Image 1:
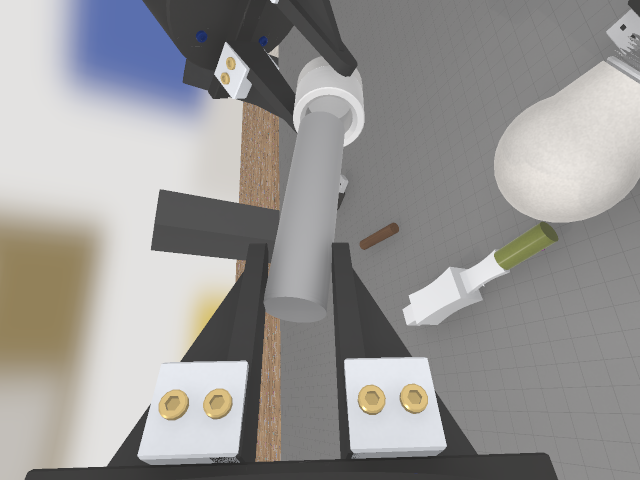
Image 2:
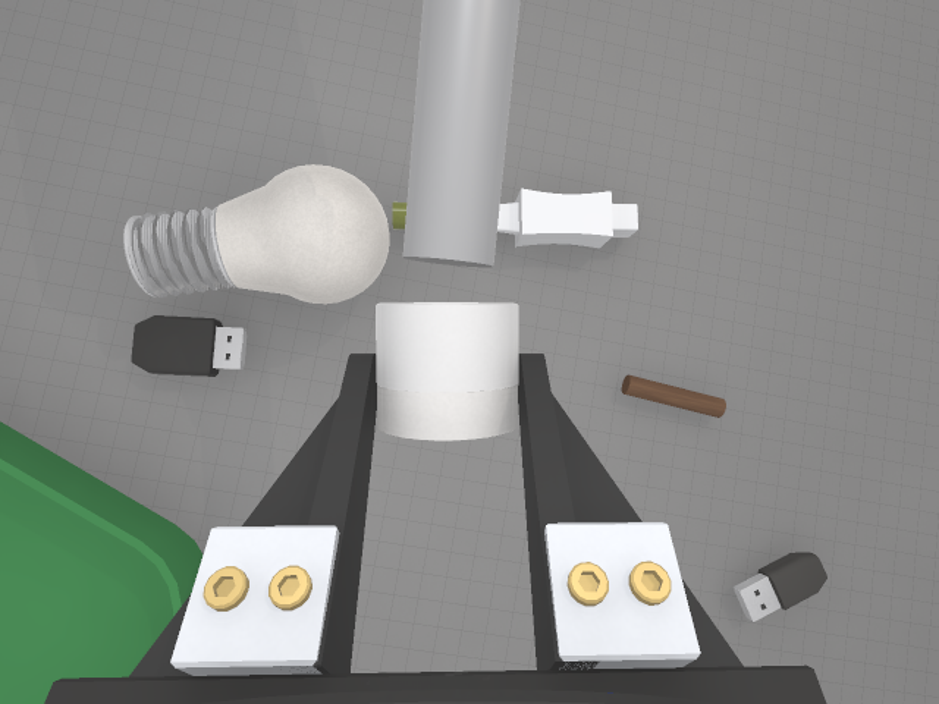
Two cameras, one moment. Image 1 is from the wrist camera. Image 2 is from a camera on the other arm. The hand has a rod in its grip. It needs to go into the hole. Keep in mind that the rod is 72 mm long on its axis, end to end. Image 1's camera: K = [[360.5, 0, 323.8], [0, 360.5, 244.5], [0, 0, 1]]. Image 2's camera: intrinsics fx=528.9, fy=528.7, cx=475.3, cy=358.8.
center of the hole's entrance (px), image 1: (328, 121)
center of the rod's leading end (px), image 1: (321, 131)
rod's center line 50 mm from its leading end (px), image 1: (304, 242)
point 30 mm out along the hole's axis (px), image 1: (327, 174)
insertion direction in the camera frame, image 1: [0.02, -0.80, 0.60]
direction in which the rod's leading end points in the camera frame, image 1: [0.10, -0.84, 0.54]
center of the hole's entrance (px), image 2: (447, 303)
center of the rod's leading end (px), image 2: (448, 262)
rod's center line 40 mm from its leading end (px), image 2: (468, 39)
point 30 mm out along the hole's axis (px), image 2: (446, 146)
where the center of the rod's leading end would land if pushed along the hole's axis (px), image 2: (448, 303)
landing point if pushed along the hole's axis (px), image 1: (322, 118)

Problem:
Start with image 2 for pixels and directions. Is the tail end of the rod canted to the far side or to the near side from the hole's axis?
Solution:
near side

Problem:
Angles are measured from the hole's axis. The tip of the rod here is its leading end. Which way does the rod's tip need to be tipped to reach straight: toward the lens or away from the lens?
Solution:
Toward the lens, by 2°.

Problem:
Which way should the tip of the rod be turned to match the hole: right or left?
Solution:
Right

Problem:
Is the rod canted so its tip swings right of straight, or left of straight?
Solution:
Left

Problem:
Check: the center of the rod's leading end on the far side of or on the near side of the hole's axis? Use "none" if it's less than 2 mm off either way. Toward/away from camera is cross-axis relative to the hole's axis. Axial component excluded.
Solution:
near side

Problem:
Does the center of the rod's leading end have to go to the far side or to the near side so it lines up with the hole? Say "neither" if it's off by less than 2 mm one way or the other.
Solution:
far side
